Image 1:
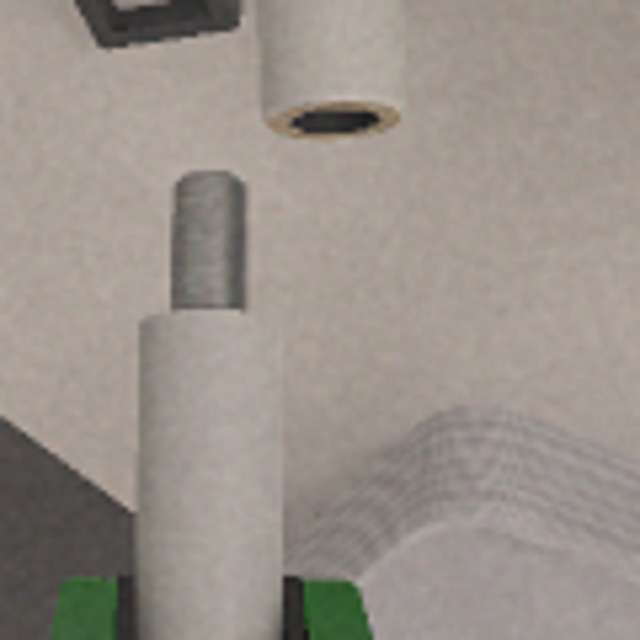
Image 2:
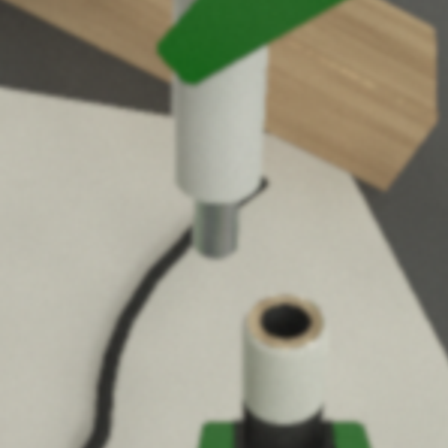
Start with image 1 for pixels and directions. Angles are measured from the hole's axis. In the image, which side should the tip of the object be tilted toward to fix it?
Left

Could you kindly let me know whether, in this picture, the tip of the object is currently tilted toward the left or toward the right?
The tip is tilted toward the right.

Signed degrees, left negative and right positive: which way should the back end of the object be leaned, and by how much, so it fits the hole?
+2°

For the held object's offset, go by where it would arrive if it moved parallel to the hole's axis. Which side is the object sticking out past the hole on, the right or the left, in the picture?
left

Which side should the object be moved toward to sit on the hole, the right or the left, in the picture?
right

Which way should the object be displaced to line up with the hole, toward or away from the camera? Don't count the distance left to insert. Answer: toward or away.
toward
